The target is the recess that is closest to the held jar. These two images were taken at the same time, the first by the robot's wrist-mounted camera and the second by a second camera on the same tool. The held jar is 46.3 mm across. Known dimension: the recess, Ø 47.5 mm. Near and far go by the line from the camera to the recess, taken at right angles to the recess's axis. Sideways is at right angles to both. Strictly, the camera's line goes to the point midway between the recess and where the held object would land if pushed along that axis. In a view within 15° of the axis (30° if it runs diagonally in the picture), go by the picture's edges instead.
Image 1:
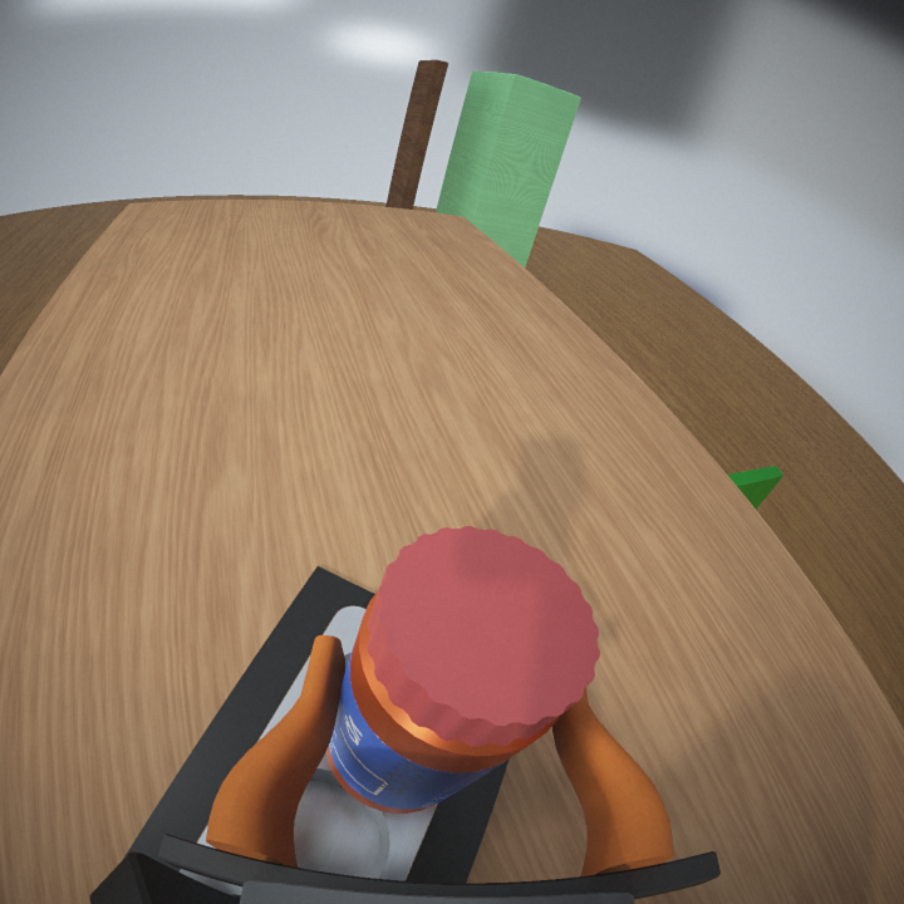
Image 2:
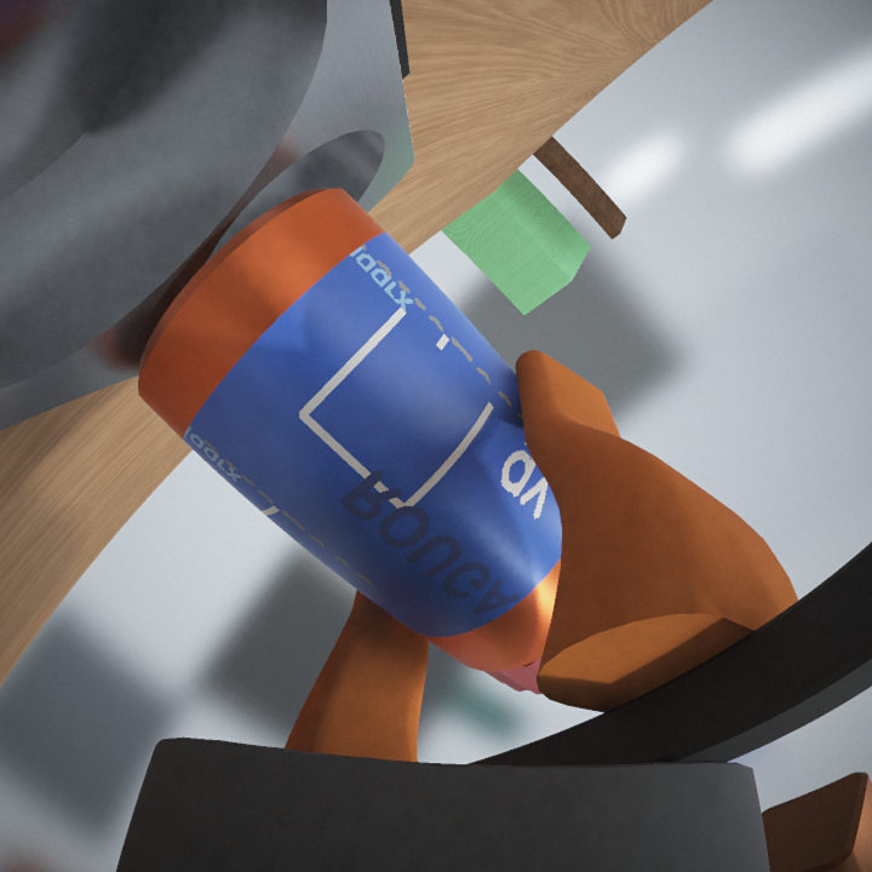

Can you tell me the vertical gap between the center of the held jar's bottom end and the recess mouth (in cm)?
0.20 cm
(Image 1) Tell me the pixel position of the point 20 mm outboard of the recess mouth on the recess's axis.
(383, 691)
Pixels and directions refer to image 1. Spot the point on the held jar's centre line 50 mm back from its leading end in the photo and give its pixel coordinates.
(437, 695)
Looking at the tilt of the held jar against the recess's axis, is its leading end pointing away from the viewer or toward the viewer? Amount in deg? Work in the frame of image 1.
toward, 5°
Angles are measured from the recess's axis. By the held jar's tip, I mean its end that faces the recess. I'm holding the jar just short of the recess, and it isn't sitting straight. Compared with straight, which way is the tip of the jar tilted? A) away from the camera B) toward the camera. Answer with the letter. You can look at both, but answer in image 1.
B
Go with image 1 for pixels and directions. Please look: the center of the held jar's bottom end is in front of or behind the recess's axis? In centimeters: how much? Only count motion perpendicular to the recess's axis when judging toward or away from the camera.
in front, 1.08 cm
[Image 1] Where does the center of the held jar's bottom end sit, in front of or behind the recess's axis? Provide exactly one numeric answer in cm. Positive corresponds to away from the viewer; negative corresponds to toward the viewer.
-1.08
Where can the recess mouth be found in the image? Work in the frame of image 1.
(377, 710)
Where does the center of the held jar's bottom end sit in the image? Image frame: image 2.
(235, 286)
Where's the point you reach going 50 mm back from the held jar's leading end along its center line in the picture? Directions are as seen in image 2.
(442, 490)
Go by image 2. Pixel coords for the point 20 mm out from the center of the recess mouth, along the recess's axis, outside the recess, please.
(369, 307)
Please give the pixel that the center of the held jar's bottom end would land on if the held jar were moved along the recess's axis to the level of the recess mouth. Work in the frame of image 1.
(394, 750)
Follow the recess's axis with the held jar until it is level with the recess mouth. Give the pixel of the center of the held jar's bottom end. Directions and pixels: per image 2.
(227, 278)
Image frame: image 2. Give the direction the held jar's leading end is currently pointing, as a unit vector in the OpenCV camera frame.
[-0.67, -0.68, -0.30]
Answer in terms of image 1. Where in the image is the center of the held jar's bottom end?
(395, 748)
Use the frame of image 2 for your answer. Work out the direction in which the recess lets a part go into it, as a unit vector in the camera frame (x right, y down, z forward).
[-0.71, -0.67, -0.22]
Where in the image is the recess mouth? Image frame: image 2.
(291, 233)
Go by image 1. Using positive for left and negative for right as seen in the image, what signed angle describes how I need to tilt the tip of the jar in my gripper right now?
-2°
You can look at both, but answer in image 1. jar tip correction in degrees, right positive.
2
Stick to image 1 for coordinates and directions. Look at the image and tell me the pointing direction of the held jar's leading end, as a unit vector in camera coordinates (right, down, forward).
[-0.30, 0.76, 0.58]
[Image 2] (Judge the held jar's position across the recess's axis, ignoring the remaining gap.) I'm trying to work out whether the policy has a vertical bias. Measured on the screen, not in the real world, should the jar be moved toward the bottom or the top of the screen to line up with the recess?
Top
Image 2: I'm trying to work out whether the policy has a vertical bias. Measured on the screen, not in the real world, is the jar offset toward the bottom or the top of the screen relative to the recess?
Bottom
